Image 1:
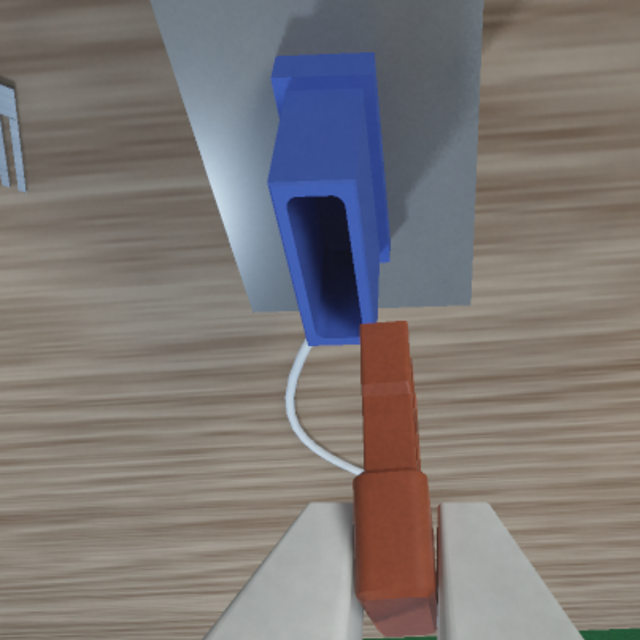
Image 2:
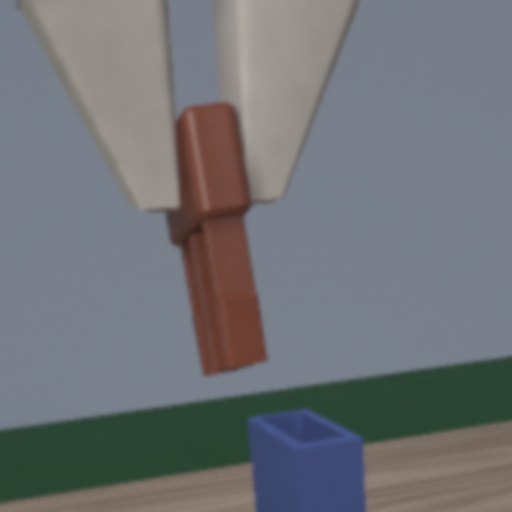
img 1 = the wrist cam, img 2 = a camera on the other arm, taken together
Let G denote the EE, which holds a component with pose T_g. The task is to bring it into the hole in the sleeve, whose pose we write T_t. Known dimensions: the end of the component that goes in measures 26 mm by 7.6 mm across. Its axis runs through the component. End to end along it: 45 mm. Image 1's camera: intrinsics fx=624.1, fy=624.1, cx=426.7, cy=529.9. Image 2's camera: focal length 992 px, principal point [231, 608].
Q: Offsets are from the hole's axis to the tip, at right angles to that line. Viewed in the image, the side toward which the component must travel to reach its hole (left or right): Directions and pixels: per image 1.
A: Left
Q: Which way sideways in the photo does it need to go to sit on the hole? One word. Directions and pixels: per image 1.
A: left
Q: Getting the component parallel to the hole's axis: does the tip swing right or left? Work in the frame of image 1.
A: Right
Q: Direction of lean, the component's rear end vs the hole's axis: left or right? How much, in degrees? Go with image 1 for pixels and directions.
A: Right, 4°
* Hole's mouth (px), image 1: [328, 275]
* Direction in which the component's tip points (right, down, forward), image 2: [0.18, 0.96, 0.20]
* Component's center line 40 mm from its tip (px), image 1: [401, 589]
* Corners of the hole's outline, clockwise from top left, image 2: [259, 417], [301, 412], [348, 436], [301, 443]
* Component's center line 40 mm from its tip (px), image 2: [196, 155]
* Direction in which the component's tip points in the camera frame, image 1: [-0.06, -0.94, 0.33]
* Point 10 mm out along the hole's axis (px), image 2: [297, 374]
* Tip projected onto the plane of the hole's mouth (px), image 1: [391, 322]
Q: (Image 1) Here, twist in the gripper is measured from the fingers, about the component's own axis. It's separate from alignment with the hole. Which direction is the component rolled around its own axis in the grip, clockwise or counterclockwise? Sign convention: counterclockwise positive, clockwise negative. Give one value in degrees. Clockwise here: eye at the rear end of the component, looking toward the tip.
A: +3
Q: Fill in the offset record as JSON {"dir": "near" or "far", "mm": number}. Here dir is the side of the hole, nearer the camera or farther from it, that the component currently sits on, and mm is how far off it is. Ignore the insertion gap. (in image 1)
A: {"dir": "far", "mm": 8.7}
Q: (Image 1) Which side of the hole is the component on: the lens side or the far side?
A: the far side
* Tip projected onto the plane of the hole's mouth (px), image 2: [238, 424]
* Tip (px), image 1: [390, 365]
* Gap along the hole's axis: 0.0109 m
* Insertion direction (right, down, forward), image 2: [0.09, 0.92, 0.37]
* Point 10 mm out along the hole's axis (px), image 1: [324, 315]
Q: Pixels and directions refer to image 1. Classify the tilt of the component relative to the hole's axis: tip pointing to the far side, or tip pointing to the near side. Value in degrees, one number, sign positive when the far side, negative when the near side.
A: -11
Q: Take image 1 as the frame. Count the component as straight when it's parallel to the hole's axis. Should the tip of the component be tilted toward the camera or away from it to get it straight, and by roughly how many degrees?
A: Away from the camera, 11°
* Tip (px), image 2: [233, 369]
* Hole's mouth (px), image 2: [301, 426]
